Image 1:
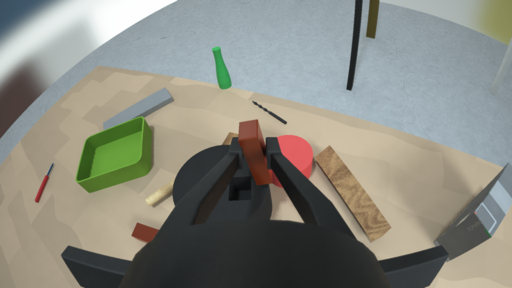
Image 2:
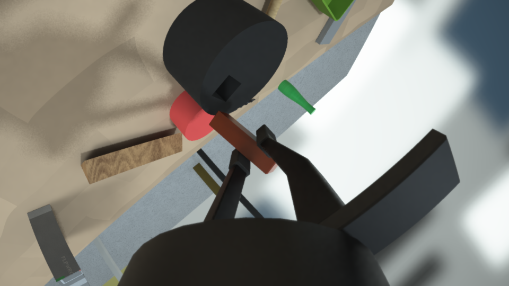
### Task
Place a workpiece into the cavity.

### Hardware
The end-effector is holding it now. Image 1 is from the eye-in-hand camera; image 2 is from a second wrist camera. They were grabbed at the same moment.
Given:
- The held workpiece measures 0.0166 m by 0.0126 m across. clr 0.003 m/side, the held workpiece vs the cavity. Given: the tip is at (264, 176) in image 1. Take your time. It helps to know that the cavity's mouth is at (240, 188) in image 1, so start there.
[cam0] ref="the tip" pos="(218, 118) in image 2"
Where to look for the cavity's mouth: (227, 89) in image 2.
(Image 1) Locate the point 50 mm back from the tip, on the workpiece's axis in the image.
(250, 134)
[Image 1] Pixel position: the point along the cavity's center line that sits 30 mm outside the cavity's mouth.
(232, 168)
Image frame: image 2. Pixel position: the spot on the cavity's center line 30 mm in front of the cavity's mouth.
(255, 116)
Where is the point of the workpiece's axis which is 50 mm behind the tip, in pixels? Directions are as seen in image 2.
(269, 161)
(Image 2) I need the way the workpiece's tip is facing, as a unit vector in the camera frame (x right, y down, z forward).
[-0.74, -0.61, 0.28]
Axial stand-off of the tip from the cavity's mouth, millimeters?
7 mm
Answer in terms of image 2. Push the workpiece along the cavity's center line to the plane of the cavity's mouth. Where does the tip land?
(212, 112)
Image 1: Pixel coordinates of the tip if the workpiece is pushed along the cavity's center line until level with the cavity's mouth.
(265, 180)
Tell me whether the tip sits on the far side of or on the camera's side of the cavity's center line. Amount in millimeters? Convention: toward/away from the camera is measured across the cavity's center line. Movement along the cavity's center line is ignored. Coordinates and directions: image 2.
Far side, 10 mm
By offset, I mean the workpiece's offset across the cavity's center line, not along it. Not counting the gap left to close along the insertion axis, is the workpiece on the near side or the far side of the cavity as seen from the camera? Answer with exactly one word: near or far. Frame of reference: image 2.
far
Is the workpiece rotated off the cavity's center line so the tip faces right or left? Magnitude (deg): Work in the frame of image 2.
Left, 5°
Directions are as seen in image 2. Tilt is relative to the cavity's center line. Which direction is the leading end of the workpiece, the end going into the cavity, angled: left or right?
left
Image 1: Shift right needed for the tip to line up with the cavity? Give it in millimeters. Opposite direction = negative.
-22
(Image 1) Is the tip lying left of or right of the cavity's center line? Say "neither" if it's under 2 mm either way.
Right
